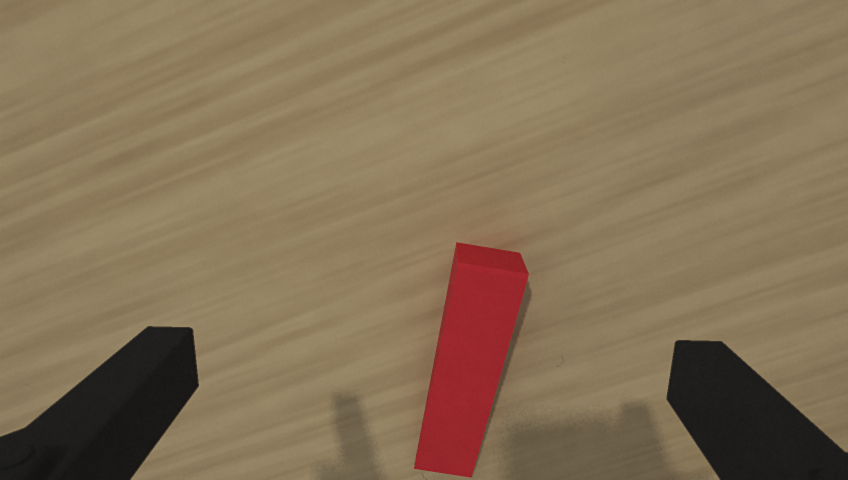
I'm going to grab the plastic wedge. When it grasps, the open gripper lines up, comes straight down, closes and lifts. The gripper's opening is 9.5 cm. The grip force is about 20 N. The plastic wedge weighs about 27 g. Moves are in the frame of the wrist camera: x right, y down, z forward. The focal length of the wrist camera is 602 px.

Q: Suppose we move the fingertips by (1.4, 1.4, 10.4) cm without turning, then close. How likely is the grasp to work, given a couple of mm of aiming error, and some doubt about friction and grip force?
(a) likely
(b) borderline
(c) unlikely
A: a

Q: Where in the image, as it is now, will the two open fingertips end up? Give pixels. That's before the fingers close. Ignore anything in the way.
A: (337, 341) and (592, 347)

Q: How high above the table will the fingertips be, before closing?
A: 0.6 cm
